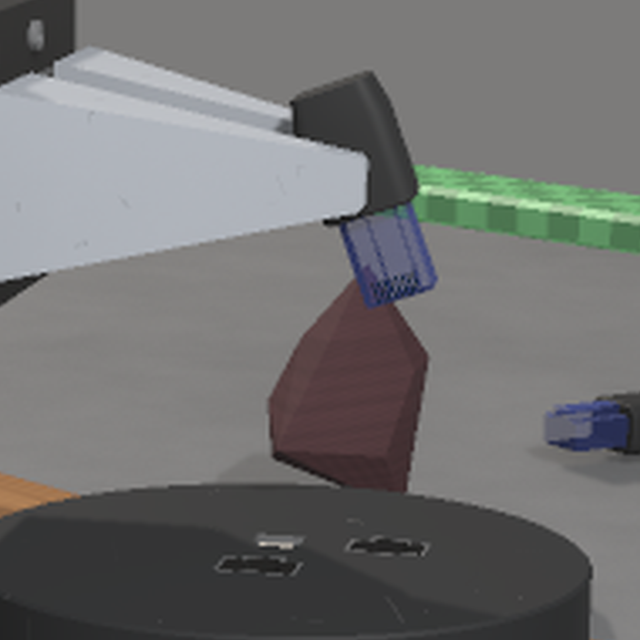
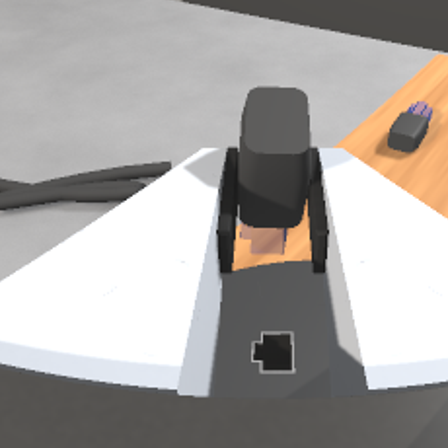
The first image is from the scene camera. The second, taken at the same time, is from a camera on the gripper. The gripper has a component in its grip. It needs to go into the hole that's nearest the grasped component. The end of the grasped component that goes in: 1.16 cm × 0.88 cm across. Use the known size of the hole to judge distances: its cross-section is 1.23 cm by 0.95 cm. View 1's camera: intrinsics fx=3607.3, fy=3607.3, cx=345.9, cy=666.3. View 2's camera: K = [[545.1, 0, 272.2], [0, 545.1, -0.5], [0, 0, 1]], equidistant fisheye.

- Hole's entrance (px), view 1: (387, 547)
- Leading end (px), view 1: (402, 295)
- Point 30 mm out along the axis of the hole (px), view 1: (392, 371)
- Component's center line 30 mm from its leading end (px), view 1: (343, 122)
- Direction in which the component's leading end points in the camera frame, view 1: [0.32, 0.91, 0.25]
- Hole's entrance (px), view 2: (277, 351)
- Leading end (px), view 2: (267, 229)
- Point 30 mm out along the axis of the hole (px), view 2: (277, 274)
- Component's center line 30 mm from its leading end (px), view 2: (275, 143)
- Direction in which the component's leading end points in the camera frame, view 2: [-0.05, 0.79, 0.61]
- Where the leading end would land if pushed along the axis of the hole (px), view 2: (268, 348)
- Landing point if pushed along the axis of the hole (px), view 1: (395, 545)
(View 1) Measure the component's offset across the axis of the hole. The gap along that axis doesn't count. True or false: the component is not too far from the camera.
False
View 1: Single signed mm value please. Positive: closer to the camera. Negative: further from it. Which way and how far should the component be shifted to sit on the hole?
2
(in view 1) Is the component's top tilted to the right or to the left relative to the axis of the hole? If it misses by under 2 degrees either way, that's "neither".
Left
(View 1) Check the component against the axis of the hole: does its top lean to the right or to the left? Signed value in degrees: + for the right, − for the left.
-20
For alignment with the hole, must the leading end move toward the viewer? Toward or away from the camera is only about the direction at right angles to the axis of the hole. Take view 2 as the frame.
Yes
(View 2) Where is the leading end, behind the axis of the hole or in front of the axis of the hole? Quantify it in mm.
Behind, 1 mm
